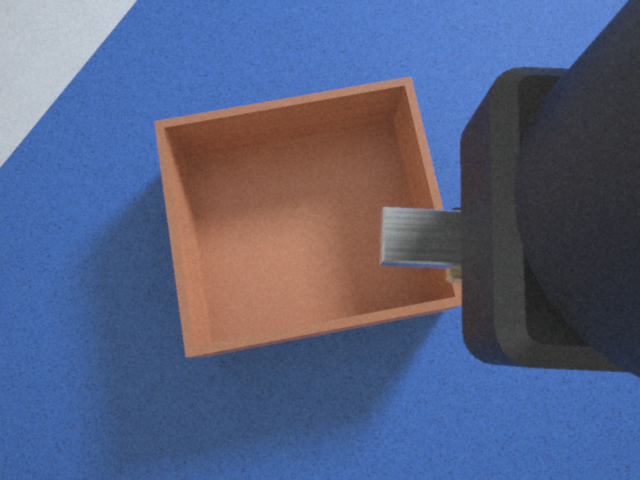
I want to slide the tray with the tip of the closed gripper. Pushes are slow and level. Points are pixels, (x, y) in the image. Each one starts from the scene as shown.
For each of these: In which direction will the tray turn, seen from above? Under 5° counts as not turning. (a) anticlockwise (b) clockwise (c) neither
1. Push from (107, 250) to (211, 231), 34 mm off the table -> c
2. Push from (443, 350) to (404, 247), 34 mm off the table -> a
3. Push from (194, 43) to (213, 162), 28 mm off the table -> a
